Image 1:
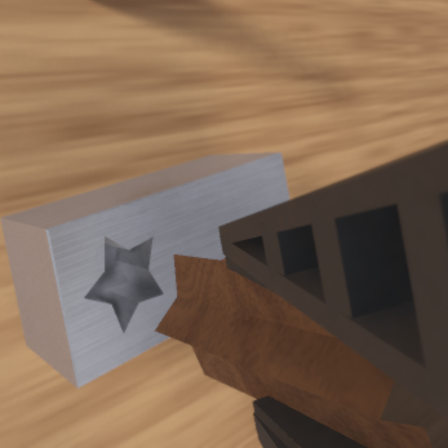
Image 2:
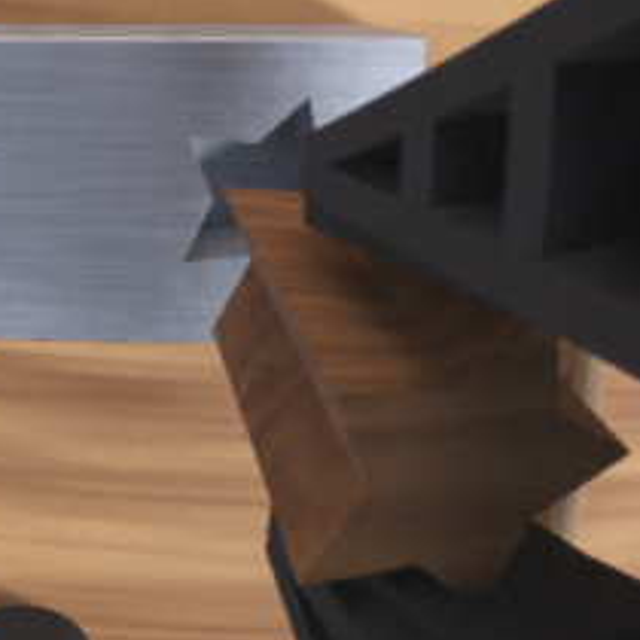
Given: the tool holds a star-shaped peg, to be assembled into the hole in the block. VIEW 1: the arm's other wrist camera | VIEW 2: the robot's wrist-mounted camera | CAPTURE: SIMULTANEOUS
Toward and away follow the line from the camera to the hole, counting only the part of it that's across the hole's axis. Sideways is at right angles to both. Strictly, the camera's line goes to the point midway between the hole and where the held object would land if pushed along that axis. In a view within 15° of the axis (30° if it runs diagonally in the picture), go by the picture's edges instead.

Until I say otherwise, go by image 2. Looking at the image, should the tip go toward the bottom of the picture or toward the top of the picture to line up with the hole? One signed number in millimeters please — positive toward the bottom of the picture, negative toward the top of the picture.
0.0

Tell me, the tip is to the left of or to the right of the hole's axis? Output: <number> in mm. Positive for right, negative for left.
+0.2

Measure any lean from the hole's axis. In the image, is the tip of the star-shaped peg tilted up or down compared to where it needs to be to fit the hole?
up

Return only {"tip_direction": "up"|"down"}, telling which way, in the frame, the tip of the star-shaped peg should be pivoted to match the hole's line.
{"tip_direction": "down"}

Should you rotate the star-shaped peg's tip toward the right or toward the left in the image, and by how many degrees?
Toward the right, 3°

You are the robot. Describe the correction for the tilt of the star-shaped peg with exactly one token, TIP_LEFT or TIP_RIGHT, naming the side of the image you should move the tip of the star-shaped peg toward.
TIP_RIGHT

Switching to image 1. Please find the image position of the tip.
(203, 306)

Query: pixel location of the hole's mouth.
(126, 279)

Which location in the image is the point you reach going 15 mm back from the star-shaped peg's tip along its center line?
(275, 326)

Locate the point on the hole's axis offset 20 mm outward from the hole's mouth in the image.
(194, 302)

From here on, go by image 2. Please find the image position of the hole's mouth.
(272, 199)

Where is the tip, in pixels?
(319, 256)

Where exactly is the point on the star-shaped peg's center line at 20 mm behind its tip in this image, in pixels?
(390, 360)

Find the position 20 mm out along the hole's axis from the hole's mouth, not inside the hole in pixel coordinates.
(311, 249)

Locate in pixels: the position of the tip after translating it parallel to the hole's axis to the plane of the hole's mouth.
(274, 199)

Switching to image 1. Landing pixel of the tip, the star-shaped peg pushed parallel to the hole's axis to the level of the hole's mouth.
(126, 279)
